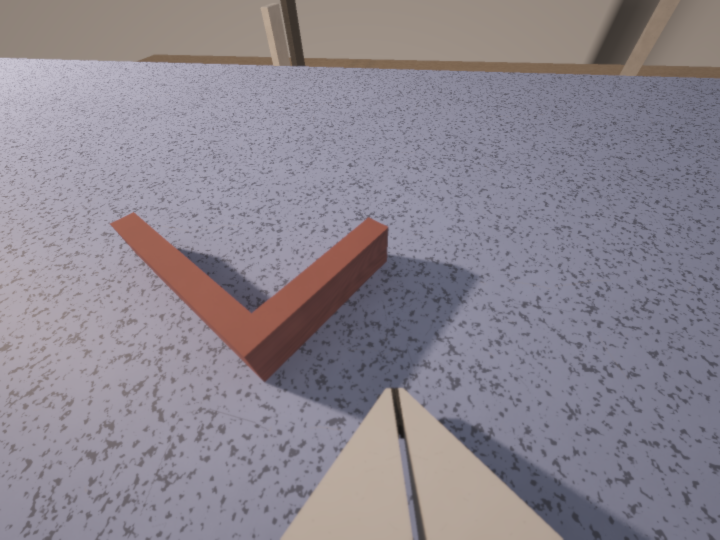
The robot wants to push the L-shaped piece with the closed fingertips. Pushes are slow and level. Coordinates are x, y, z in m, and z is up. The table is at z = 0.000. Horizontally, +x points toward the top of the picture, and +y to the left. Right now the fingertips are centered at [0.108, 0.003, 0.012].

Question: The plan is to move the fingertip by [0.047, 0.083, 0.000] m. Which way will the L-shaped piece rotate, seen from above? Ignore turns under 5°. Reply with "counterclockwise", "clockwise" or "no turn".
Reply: clockwise

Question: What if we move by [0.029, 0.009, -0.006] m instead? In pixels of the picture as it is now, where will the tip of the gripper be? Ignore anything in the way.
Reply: [372, 341]

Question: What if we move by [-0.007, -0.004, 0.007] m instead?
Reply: [406, 405]

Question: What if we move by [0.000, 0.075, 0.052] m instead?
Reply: [174, 343]
